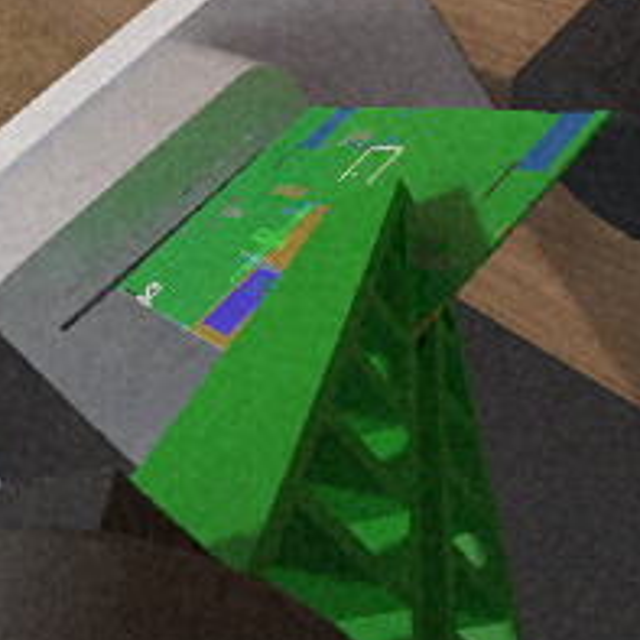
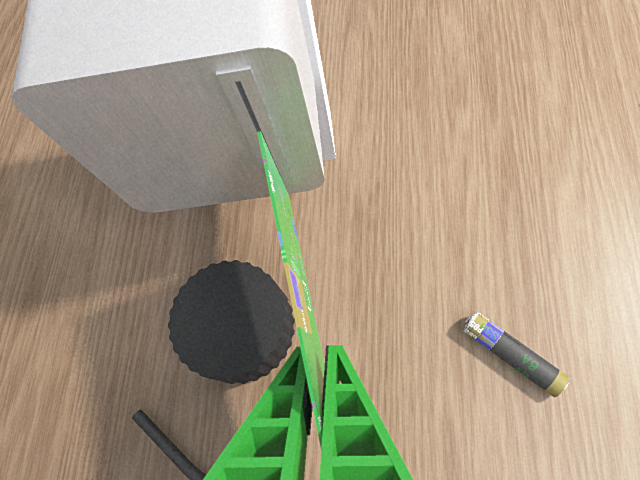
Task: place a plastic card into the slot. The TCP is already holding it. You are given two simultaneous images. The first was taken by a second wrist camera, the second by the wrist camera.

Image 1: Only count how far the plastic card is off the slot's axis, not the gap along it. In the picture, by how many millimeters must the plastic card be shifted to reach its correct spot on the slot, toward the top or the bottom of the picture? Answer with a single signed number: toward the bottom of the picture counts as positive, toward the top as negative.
+8.8 mm

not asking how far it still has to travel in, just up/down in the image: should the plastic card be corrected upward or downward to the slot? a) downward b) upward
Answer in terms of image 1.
a

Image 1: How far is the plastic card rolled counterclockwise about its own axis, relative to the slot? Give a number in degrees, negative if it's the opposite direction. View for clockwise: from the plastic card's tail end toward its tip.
-1

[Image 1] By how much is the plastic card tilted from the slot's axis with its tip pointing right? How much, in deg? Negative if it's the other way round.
-2

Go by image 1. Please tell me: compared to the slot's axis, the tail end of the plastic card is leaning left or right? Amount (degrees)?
2° right

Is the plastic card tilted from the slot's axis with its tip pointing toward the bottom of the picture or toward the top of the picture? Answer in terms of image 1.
down
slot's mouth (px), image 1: (164, 239)
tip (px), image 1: (218, 194)
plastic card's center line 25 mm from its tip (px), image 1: (274, 208)
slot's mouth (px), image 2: (262, 139)
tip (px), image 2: (275, 169)
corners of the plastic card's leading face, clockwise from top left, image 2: (258, 133), (261, 133), (288, 195), (286, 195)
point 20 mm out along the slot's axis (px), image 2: (265, 197)
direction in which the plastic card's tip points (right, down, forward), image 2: [-0.21, -0.94, 0.26]
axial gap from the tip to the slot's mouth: 3.1 mm
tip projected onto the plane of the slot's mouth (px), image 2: (275, 161)
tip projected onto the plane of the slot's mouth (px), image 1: (212, 191)

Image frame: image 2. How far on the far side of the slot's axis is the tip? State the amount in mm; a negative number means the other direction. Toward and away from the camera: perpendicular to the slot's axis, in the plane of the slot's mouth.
+13.1

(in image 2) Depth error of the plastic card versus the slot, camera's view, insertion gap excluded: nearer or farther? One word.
farther
